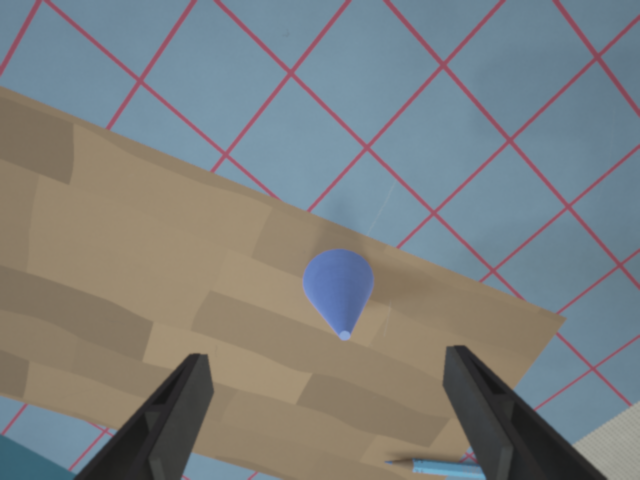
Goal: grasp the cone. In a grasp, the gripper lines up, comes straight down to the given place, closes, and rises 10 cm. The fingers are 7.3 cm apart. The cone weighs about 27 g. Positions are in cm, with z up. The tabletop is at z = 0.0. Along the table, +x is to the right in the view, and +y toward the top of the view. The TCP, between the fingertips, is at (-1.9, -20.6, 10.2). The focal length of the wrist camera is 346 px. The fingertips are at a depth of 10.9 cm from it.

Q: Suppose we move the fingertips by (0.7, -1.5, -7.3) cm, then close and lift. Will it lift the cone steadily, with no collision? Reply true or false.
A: true
